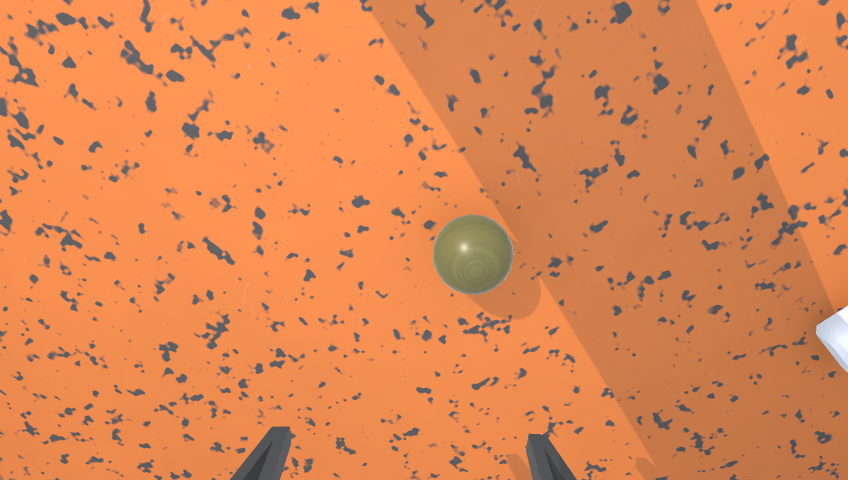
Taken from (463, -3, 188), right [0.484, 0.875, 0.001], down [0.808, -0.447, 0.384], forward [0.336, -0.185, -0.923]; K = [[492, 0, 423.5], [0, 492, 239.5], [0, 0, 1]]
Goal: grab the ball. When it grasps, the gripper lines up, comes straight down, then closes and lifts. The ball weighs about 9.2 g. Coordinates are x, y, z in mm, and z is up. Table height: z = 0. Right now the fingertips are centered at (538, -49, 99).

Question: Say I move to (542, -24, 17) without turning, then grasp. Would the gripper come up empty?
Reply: No

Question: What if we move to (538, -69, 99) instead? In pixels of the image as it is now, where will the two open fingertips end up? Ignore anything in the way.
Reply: (221, 466) and (450, 473)

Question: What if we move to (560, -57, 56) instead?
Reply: (339, 392) and (506, 397)

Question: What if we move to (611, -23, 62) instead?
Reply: (502, 468) and (662, 473)

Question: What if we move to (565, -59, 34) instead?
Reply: (351, 363) and (498, 368)
